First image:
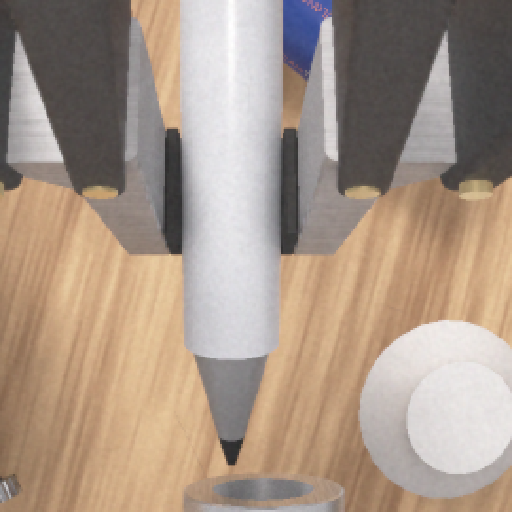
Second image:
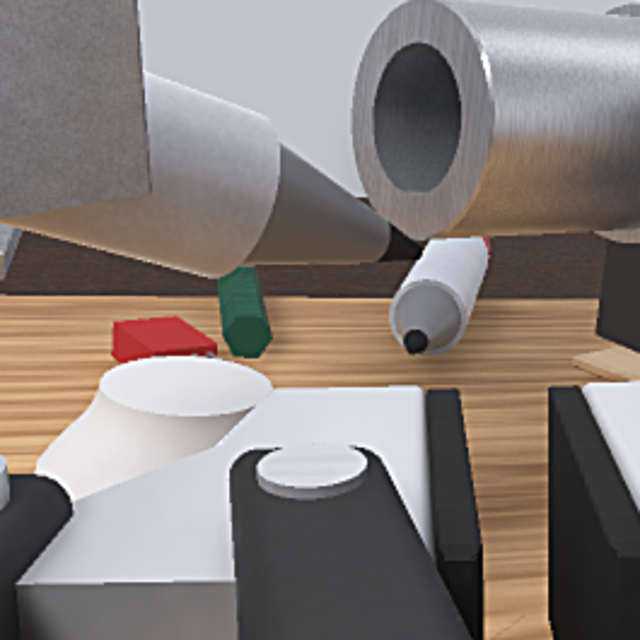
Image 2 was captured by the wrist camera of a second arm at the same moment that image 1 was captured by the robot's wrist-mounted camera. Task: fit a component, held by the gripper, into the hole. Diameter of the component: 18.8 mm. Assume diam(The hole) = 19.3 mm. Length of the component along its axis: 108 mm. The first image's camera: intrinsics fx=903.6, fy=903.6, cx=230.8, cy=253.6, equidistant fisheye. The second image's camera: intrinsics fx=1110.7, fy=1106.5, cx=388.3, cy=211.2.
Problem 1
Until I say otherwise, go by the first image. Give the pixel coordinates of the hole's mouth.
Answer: (263, 488)
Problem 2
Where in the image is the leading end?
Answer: (231, 463)
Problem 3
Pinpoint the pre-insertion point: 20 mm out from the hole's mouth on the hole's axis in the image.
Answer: (262, 385)
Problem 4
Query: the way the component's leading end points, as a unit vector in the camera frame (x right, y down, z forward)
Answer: [0.00, 0.97, 0.25]
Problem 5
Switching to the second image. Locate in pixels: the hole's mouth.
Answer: (414, 119)
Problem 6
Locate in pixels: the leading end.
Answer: (418, 253)
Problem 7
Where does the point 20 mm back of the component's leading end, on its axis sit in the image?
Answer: (284, 211)
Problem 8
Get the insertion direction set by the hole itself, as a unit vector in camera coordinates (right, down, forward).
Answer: [0.83, -0.03, 0.56]
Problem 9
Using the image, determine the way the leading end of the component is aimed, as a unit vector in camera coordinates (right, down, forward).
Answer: [0.77, 0.26, 0.58]
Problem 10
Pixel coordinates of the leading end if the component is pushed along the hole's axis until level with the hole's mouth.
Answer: (430, 252)
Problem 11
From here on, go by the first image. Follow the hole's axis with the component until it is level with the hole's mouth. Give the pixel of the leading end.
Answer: (231, 472)
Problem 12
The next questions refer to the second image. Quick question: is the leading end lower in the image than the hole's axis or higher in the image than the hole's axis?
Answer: lower
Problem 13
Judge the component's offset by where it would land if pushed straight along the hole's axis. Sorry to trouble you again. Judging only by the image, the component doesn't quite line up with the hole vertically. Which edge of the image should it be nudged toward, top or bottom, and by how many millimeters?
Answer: Top, 16.8 mm
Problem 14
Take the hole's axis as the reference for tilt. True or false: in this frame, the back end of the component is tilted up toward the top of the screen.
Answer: True
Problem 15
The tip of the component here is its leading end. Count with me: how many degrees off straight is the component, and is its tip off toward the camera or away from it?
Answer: 3 degrees, away from the camera.
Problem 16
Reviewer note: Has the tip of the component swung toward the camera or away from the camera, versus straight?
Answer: The tip has swung 3° away from the camera.
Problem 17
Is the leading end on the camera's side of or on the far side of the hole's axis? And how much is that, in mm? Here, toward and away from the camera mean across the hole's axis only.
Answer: 2.9 mm to the camera's side
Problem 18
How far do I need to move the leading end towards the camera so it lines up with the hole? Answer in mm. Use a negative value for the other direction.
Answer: -2.9
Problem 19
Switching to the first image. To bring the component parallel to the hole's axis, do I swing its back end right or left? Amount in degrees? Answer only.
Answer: 1 degree left
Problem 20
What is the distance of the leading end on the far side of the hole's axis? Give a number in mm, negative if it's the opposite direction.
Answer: +15.8
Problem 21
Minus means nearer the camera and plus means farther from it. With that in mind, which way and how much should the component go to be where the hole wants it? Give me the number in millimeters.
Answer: -15.8 mm
